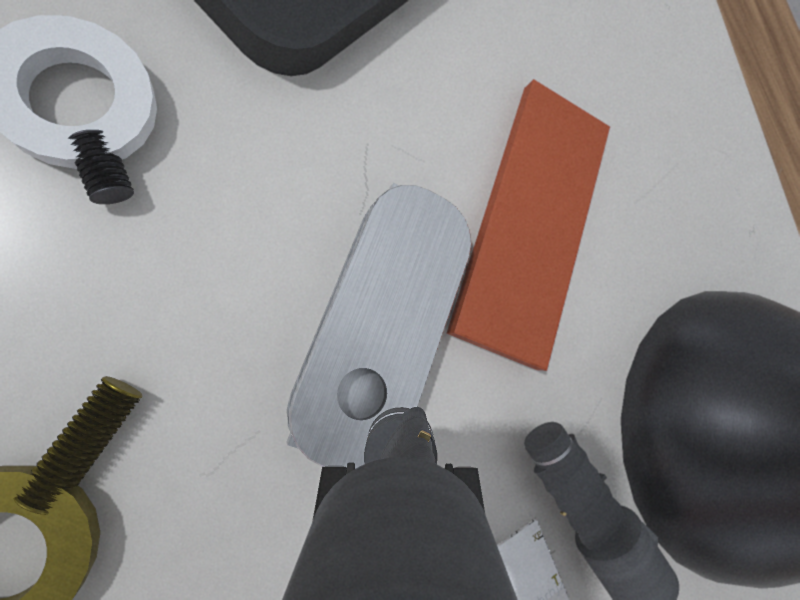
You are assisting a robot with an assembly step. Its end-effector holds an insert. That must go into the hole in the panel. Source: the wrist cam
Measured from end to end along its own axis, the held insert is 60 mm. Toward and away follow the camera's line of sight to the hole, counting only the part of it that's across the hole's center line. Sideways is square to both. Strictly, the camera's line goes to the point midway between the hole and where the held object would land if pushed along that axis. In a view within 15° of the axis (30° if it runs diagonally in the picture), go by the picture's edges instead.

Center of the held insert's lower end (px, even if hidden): x=400, y=438
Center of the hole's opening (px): x=362, y=393
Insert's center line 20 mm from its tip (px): x=400, y=481
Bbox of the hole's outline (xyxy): [337, 367, 387, 420]
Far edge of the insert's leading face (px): x=427, y=454
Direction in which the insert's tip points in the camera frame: [0.00, -0.01, 1.00]
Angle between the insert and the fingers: 32°
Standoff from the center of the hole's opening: 3.0 cm
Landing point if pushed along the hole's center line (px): x=364, y=417
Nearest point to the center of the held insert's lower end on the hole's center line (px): x=398, y=408
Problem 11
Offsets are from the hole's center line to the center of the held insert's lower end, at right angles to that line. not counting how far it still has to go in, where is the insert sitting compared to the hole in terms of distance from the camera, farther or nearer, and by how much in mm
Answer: farther, 3 mm
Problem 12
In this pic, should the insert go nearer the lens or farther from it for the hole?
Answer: Nearer
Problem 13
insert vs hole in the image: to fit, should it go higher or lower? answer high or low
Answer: high
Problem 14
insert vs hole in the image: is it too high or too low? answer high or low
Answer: low
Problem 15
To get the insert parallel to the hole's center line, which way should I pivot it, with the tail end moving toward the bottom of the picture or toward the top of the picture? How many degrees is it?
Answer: Up, 15°
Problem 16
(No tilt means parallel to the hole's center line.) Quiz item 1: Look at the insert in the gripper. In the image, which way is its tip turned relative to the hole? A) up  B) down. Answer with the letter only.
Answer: A
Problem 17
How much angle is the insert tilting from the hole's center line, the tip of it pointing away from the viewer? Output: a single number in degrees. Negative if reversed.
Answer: 14
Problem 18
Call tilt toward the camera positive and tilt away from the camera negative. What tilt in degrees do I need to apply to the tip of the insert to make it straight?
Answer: +14°
